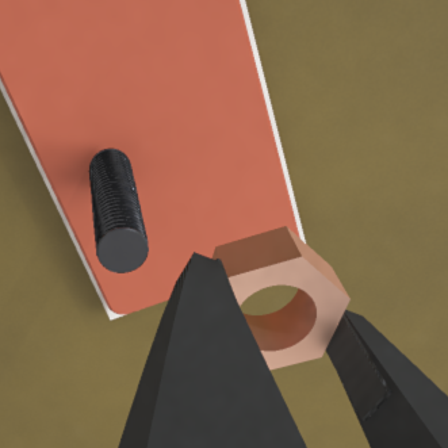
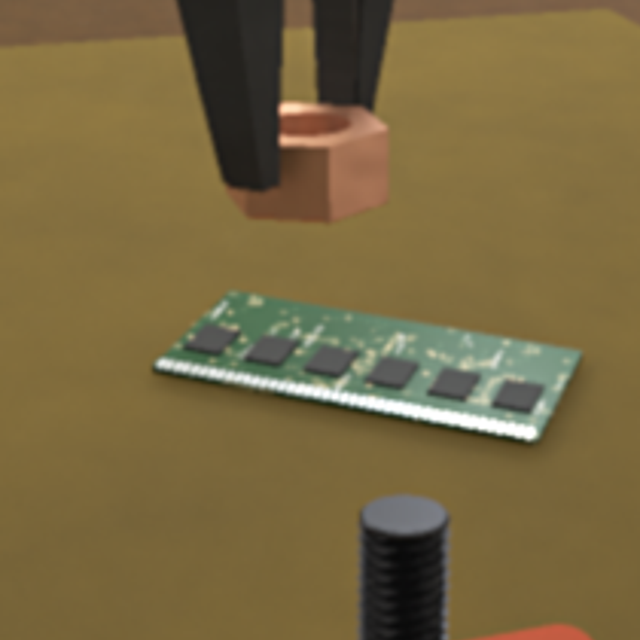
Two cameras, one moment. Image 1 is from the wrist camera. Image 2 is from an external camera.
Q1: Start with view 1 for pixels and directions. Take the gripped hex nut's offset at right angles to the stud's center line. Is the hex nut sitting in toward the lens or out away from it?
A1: in
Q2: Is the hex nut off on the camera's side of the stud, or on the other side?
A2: the camera's side
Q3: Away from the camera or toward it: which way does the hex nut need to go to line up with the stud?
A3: away
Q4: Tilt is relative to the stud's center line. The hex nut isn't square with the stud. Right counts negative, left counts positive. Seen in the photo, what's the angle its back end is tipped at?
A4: 2°
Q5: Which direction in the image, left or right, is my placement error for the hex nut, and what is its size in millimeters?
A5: Right, 23.1 mm
